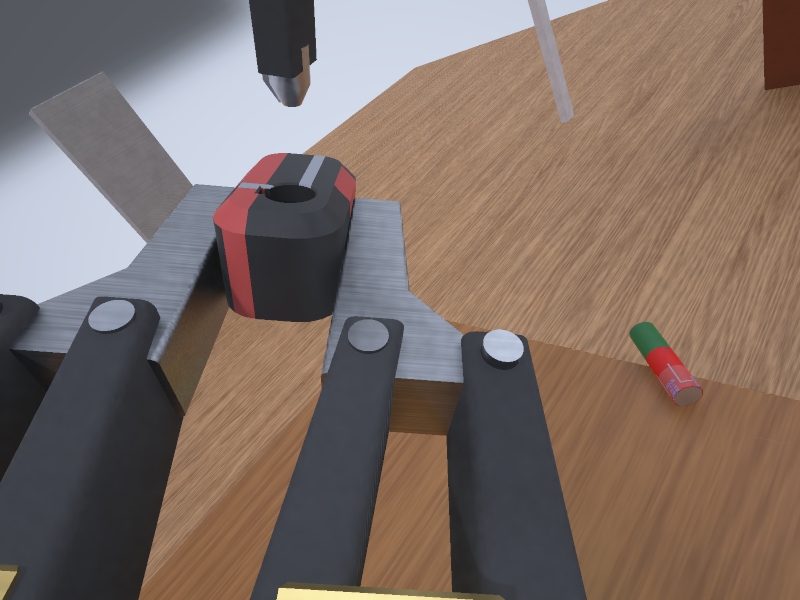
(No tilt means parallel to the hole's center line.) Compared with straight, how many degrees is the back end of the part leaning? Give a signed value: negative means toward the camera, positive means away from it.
-8°
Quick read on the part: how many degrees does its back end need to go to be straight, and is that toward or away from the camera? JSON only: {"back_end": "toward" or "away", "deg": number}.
{"back_end": "away", "deg": 8}
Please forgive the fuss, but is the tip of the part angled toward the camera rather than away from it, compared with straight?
No
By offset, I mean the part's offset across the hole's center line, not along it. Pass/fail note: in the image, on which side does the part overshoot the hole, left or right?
Right
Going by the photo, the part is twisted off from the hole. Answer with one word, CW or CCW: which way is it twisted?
CW
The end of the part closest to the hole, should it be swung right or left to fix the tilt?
It should be swung left.
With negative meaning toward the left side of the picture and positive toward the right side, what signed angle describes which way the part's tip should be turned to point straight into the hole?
-2°
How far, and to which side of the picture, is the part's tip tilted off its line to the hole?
2° to the right
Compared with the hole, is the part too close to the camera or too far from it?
Too far
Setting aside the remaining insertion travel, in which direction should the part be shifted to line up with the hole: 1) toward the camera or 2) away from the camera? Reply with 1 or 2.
1
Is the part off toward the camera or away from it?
away
